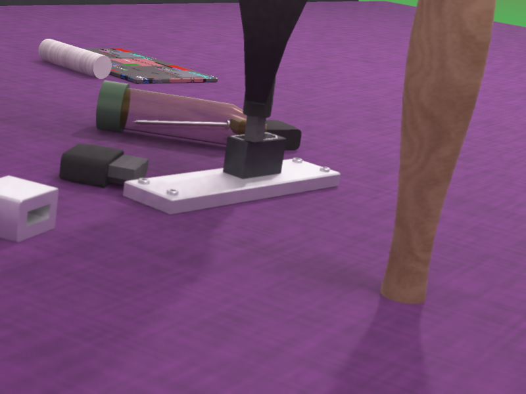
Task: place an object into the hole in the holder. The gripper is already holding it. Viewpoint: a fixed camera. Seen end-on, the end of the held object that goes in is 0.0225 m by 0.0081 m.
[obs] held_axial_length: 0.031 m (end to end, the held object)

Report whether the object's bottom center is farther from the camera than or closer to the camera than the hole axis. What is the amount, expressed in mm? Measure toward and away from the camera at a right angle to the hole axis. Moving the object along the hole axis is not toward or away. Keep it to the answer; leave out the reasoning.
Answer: 1.7 mm closer

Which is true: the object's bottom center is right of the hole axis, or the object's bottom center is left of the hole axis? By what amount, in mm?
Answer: 1.2 mm left

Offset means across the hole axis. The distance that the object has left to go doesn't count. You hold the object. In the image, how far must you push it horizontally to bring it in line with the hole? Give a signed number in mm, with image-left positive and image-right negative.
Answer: -1.2 mm

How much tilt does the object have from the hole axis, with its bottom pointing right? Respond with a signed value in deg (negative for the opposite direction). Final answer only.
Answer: +1

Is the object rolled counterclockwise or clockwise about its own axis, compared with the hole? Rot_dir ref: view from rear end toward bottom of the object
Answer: Counterclockwise

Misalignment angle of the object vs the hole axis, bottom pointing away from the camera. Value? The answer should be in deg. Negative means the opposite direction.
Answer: +1

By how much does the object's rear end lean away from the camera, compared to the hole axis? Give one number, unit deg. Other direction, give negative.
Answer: -1
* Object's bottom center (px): (254, 136)
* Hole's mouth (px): (257, 136)
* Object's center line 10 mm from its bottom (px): (257, 114)
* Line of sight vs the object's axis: 77°
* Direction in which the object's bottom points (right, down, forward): [-0.12, 0.95, 0.28]
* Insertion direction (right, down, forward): [-0.14, 0.96, 0.26]
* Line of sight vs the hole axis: 78°
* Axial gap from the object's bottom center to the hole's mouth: 0.5 mm
